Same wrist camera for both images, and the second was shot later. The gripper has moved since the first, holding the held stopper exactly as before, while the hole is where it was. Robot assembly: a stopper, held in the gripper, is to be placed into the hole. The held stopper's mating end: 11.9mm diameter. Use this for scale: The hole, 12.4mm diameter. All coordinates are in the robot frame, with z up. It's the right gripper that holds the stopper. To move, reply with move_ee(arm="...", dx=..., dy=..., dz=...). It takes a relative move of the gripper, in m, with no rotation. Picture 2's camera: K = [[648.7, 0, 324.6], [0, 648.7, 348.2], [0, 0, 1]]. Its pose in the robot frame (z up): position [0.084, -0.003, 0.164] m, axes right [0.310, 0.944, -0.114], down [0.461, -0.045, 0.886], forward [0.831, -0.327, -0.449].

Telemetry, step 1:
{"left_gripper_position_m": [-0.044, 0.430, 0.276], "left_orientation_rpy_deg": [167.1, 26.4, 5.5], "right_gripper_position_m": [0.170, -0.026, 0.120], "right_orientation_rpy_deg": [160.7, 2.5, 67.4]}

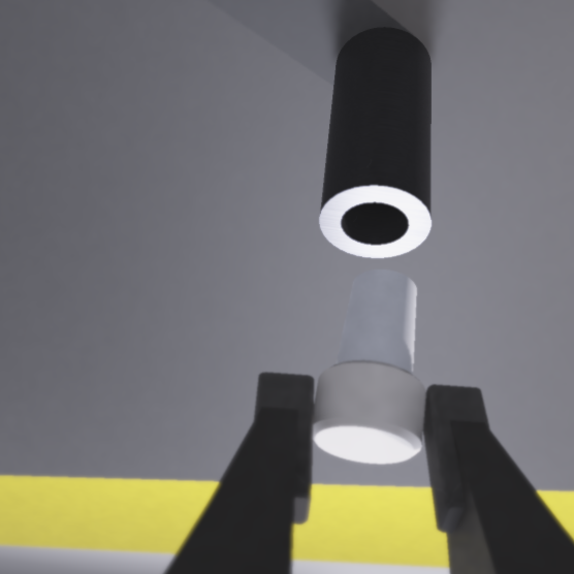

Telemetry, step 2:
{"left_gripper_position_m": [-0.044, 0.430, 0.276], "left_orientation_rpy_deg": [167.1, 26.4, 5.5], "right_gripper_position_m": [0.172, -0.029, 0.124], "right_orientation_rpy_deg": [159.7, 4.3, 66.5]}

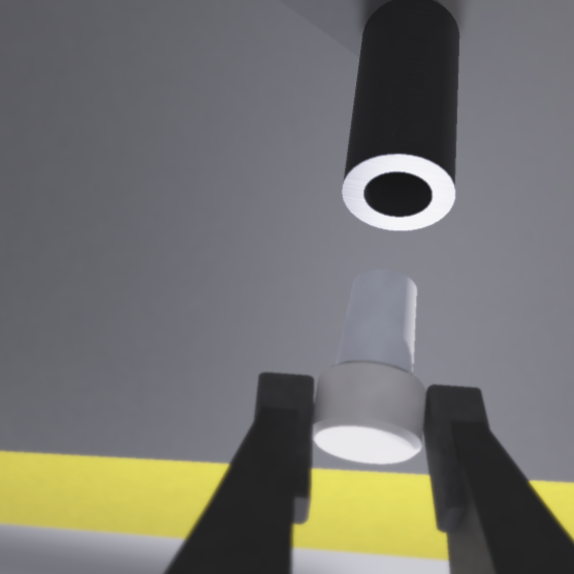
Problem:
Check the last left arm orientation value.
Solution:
[167.1, 26.4, 5.5]
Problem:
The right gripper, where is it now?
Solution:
[0.172, -0.029, 0.124]
